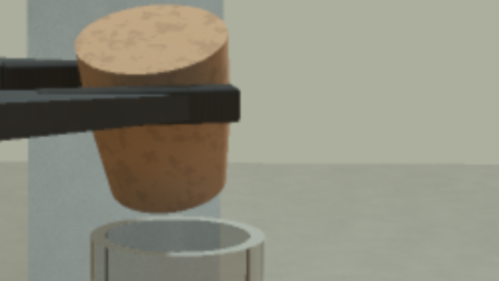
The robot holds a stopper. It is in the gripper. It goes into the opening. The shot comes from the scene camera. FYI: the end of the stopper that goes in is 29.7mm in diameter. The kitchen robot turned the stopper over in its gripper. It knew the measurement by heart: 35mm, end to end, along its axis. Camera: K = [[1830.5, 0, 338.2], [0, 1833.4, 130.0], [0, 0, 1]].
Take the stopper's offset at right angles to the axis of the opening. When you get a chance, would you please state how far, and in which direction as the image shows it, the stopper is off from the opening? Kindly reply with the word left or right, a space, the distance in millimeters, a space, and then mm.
left 2 mm
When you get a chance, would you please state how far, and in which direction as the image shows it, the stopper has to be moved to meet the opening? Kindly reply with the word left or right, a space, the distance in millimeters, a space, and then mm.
right 2 mm
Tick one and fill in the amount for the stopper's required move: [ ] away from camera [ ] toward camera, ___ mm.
Toward camera, 10 mm
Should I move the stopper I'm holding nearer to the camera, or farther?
I should move it nearer.
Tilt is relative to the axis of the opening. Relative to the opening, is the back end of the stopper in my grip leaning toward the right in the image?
No
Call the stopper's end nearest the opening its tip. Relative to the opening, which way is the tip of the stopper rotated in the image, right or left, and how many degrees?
Right, 6.3 degrees
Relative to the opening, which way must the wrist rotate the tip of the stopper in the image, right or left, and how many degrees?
Left, 6.3 degrees
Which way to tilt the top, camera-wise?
Away from the camera.
